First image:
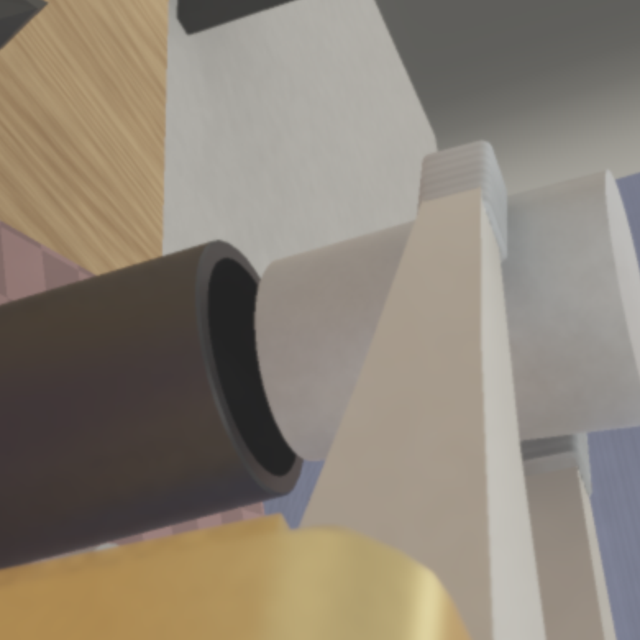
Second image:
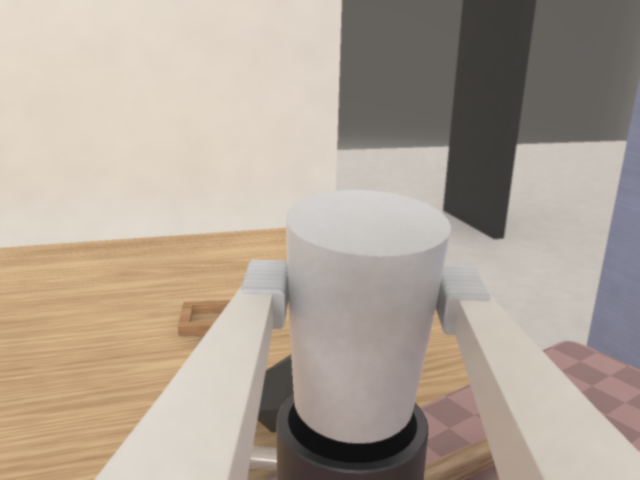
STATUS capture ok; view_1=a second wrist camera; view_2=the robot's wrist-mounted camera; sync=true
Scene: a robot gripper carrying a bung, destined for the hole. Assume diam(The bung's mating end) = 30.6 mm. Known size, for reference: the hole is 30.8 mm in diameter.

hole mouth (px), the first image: (256, 365)
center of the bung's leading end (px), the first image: (298, 359)
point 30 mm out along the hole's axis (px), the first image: (465, 306)
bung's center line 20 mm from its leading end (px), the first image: (440, 332)
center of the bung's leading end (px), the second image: (353, 398)
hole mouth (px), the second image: (352, 418)
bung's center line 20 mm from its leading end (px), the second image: (359, 327)
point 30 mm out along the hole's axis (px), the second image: (357, 304)
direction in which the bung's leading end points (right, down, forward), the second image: [-0.04, 0.90, 0.44]
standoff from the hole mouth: 6 mm
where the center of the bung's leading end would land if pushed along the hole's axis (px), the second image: (352, 421)
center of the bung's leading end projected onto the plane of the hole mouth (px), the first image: (255, 371)
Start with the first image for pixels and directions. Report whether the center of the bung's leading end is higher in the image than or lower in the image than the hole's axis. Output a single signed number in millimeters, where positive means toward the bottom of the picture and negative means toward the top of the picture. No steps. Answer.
+1
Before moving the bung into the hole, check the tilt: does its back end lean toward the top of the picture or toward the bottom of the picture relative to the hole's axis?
down
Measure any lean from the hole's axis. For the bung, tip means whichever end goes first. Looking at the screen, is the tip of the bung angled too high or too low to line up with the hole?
Too high
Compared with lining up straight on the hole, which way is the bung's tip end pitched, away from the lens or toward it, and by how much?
Away from the lens, 5°
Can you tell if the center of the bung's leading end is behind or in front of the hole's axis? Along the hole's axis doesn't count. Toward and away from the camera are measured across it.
in front
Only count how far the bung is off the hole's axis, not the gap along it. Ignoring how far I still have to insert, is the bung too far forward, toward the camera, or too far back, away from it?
It's too far forward.
